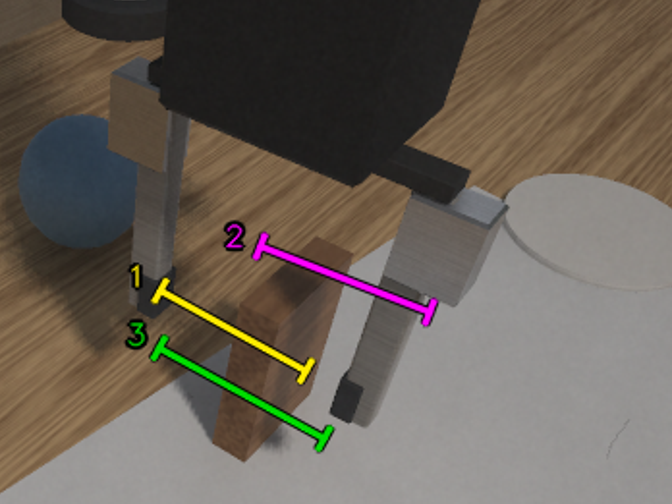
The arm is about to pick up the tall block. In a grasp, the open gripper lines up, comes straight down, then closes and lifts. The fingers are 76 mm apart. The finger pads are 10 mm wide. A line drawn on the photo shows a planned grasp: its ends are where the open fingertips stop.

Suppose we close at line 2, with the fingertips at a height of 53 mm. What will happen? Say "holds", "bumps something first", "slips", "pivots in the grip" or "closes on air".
closes on air
